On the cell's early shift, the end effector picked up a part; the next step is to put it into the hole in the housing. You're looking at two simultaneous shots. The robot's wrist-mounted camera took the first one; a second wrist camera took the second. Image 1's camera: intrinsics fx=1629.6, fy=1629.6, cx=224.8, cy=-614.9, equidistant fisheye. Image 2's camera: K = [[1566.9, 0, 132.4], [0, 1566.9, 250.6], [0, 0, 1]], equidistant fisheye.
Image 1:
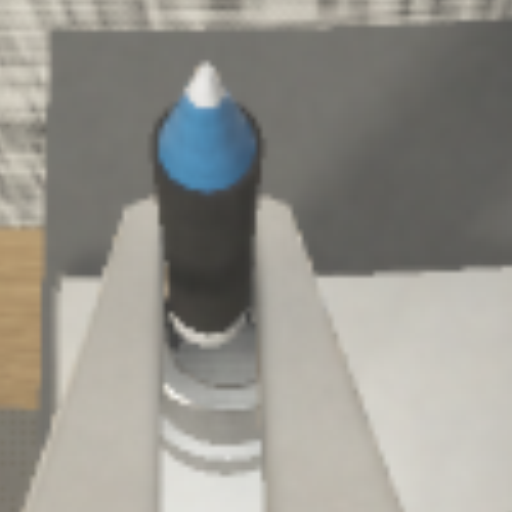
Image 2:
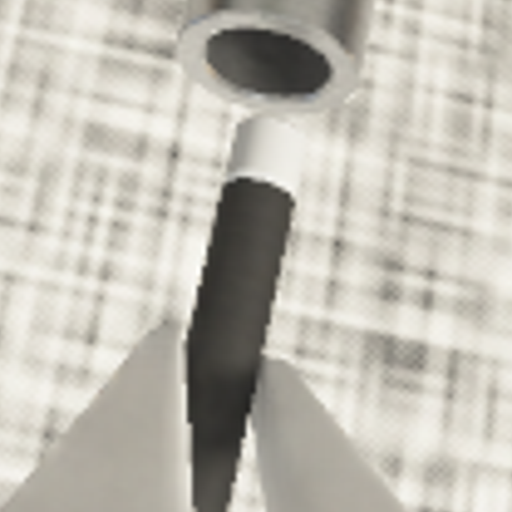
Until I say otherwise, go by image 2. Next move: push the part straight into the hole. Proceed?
Yes. It's lined up and straight, so guide it straight in.
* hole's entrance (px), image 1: (229, 324)
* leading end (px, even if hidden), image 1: (209, 312)
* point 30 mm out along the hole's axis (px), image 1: (231, 273)
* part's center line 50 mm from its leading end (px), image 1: (207, 207)
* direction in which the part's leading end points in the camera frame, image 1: [-0.01, 0.68, 0.73]
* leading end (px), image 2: (273, 129)
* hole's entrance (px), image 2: (266, 67)
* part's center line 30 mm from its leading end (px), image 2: (218, 374)
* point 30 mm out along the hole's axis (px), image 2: (212, 303)
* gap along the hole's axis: 7.5 mm
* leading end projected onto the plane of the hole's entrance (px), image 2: (285, 73)
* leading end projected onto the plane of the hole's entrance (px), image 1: (209, 323)
